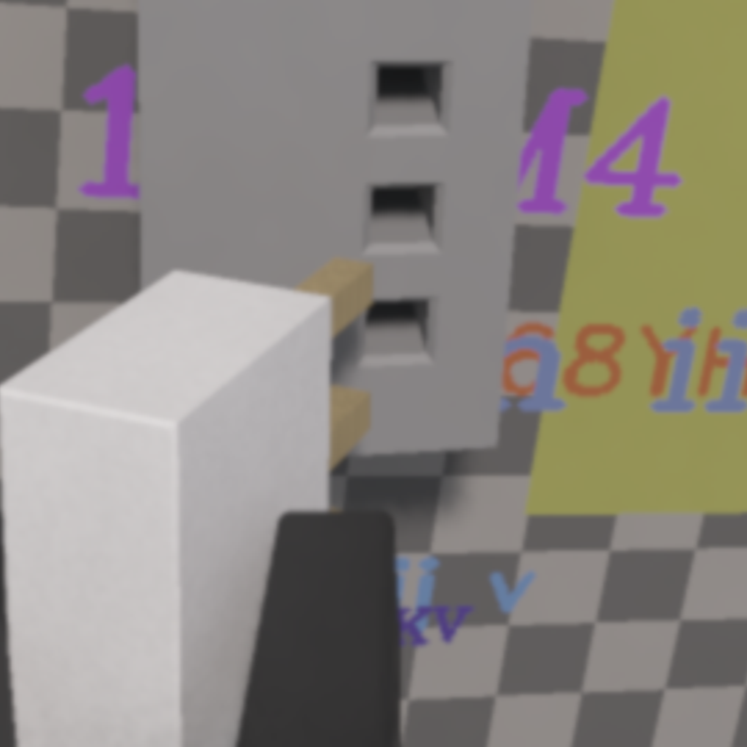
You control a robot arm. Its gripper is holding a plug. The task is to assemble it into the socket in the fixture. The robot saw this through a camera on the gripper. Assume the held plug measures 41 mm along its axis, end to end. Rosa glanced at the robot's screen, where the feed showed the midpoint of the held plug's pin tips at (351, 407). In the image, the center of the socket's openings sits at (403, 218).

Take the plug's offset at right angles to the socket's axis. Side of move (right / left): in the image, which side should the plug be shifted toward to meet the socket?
Right
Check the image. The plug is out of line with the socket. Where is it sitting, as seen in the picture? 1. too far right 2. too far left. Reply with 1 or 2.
2
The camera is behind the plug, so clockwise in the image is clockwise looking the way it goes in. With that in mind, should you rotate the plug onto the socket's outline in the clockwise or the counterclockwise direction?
Rotate it in the clockwise direction.
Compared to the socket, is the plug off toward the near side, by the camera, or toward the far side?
Toward the far side, 11 mm.
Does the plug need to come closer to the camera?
Yes.
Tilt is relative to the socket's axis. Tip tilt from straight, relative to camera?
15° away from the camera.
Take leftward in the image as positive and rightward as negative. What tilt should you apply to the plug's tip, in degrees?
28°
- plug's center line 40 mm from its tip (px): (102, 648)
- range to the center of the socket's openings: 16.5 cm
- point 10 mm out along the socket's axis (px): (418, 273)
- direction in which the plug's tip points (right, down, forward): [0.29, -0.24, 0.93]
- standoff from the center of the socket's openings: 11 mm
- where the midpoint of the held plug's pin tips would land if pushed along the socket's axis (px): (339, 343)
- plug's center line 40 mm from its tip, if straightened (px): (413, 737)
